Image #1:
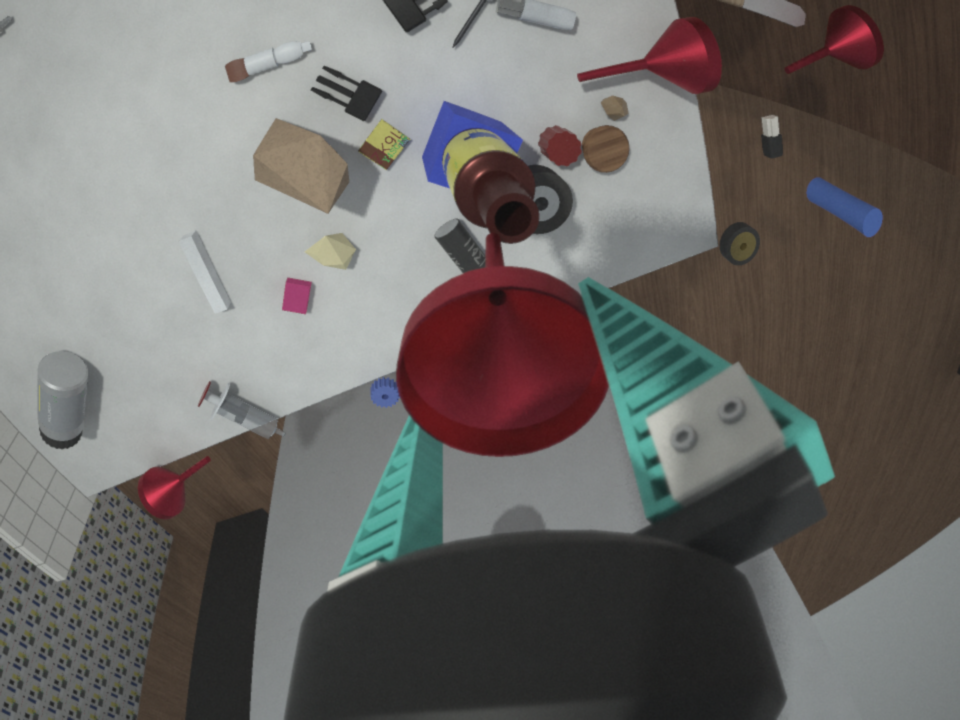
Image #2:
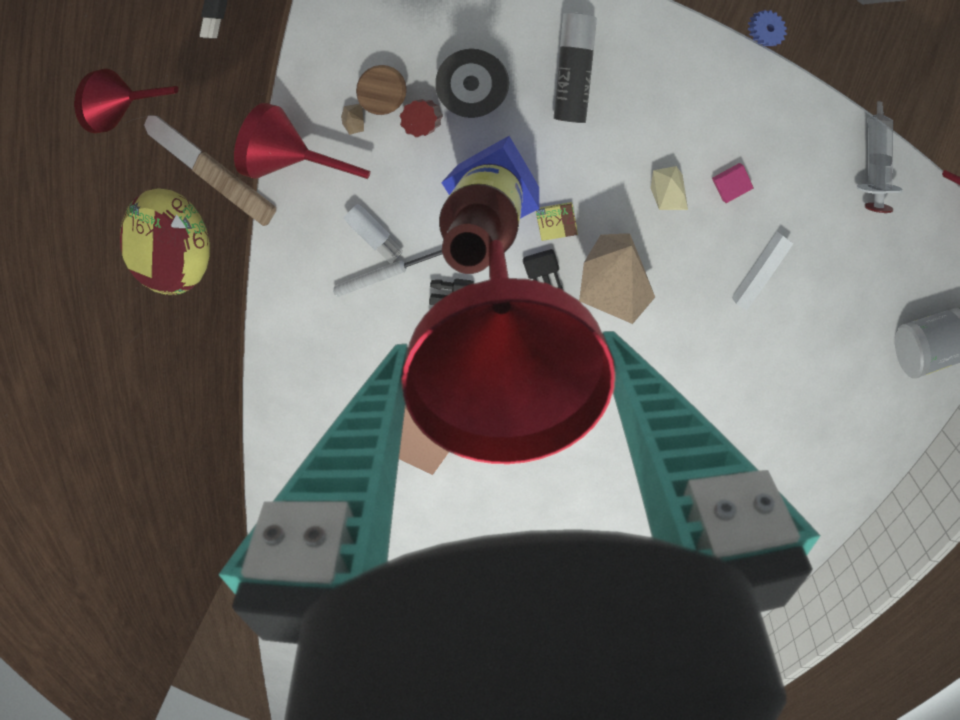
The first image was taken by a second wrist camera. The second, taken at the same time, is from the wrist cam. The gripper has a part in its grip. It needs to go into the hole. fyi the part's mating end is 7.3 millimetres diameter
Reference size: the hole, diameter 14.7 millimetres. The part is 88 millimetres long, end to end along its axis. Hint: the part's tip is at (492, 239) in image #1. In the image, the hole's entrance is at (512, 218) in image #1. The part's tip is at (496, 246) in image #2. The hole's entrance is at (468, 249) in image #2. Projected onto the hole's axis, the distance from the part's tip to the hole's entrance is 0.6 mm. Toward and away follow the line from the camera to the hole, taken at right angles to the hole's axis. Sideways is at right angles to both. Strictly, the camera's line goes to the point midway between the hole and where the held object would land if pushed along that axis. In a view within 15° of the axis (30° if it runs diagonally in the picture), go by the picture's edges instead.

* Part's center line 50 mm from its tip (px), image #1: (498, 303)
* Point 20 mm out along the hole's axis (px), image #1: (525, 238)
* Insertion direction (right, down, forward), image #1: [-0.16, -0.58, 0.80]
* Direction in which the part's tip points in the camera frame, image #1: [-0.01, -0.59, 0.81]
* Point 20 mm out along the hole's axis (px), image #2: (460, 267)
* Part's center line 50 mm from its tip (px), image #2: (502, 312)
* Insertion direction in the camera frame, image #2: [0.11, -0.52, 0.85]
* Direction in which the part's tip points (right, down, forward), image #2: [-0.01, -0.59, 0.81]
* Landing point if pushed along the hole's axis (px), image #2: (496, 246)
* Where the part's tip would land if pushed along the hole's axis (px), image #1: (492, 238)
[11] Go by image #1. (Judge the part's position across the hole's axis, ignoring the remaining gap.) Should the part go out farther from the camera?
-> No
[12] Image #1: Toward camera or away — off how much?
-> 3.5 mm away from the camera.
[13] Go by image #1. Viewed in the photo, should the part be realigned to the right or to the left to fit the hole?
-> Right
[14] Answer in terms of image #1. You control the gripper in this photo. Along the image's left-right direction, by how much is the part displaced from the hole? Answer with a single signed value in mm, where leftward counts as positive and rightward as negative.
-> +10.7 mm
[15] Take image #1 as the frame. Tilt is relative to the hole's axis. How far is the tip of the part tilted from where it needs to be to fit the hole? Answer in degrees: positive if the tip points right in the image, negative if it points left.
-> +8°
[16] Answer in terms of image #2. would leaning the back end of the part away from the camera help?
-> no
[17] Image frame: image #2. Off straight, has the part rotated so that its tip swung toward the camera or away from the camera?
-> Toward the camera
